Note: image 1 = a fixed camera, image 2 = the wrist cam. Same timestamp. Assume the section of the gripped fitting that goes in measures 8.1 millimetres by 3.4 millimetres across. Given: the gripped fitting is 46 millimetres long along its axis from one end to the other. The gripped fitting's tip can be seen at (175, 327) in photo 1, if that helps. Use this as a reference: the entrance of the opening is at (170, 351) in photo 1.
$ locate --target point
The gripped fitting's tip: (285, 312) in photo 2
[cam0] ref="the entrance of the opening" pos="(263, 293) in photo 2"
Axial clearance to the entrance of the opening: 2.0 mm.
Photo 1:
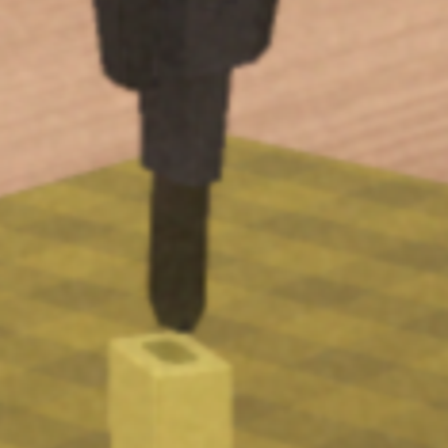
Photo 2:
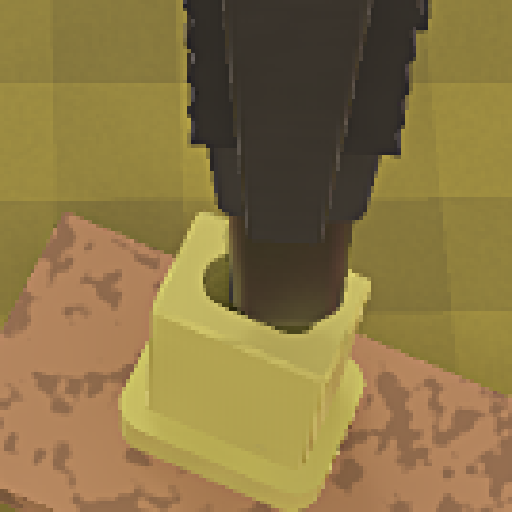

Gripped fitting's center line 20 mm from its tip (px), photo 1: (181, 157)
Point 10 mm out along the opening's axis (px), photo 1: (169, 264)
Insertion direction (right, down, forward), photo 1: [0.02, 0.99, 0.17]
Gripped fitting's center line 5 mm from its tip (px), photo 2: (287, 281)
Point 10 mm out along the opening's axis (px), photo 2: (275, 231)
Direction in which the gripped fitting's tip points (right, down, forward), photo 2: [-0.03, 0.35, 0.94]
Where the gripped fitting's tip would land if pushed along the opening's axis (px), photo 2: (282, 323)
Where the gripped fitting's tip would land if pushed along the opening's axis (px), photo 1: (175, 344)
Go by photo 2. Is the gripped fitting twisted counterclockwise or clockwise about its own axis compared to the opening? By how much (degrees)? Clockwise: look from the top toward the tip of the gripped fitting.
20 degrees counterclockwise
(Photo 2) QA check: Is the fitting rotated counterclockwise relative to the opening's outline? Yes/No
Yes
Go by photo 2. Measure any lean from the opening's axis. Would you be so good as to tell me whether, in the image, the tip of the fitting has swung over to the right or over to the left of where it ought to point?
It has swung 4° over to the right.
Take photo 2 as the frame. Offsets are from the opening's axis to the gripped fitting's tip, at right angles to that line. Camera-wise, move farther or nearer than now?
Farther
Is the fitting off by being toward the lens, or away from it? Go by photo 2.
Toward the lens, 2.0 mm.
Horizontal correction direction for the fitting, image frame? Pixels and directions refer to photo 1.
left
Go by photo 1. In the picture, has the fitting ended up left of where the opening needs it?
No
